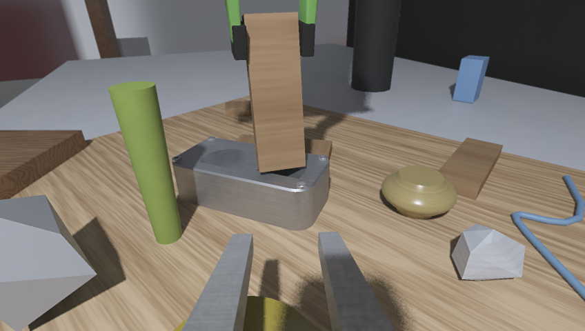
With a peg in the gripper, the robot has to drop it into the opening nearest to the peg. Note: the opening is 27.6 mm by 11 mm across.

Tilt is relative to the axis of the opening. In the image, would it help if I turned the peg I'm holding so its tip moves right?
No

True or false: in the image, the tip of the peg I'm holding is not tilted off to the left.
True

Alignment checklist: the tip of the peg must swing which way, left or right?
left

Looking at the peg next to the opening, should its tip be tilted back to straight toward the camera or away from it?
Its tip should be tilted back away from the camera.

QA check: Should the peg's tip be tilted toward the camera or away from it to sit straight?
The tip should be tilted 8.6° away from the camera.

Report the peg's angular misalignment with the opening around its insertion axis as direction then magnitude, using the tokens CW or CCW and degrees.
CCW 37.6

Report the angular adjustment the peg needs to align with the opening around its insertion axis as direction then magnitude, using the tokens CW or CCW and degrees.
CW 37.6

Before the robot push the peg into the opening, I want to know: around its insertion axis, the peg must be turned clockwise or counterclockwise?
Clockwise
